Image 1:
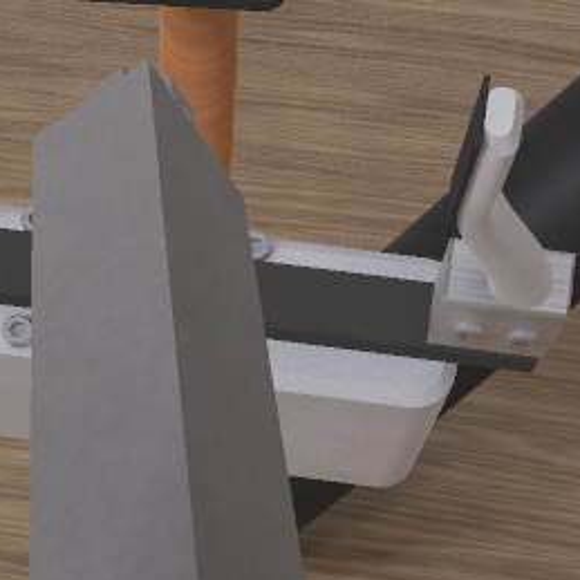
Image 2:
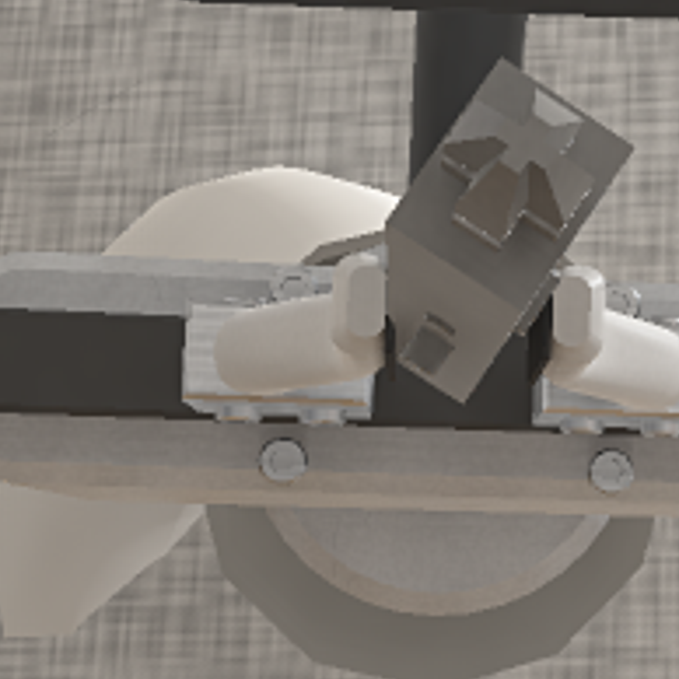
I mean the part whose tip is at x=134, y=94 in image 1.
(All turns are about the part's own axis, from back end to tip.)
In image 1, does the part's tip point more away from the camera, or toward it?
Away
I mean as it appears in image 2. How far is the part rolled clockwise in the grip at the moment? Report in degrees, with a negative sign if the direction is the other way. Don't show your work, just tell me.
+31.0
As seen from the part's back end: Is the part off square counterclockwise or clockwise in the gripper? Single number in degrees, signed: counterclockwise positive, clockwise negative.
+31.0
